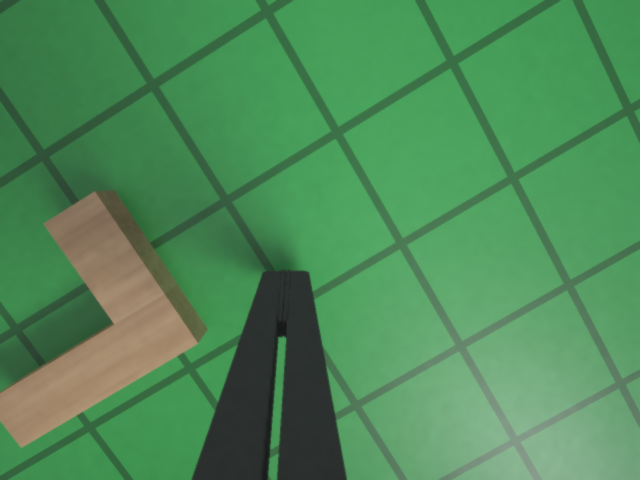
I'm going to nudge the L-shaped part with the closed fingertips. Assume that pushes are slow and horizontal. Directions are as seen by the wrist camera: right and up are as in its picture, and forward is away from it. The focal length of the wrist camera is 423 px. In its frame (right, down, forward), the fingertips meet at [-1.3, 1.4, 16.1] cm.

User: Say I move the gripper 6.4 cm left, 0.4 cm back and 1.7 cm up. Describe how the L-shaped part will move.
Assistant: It slides, and turns counterclockwise by about 25° (seen from above).

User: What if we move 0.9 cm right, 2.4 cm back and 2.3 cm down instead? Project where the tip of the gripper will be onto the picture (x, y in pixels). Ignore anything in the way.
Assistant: [307, 353]

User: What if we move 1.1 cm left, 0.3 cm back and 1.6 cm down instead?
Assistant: [257, 322]

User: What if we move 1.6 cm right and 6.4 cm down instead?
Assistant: [328, 444]
